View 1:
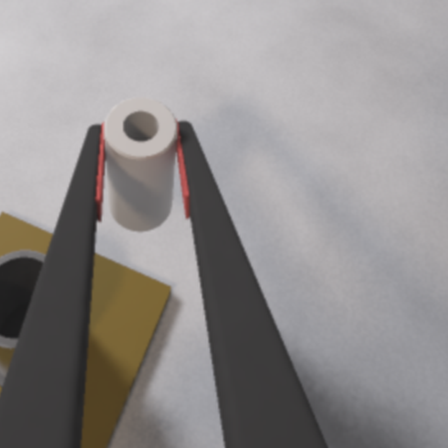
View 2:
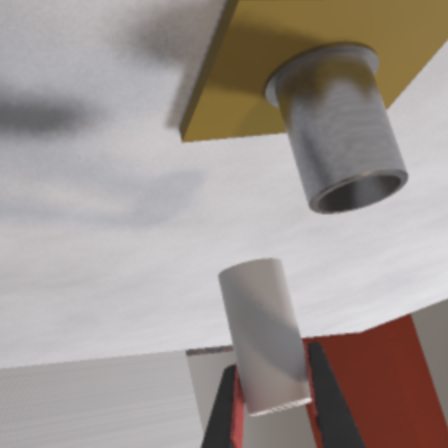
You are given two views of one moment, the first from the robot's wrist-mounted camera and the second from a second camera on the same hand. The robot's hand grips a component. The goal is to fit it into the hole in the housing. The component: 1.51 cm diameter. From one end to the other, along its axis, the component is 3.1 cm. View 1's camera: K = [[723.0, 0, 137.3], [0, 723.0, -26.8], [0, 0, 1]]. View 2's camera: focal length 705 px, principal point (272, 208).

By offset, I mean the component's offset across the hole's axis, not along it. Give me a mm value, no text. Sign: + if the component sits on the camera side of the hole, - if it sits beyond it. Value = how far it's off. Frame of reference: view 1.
-14
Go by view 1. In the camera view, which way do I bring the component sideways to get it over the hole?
To the left
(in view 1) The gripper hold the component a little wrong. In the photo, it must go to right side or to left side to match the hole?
Left side
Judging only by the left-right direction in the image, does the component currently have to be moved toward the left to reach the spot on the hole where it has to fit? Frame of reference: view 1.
Yes
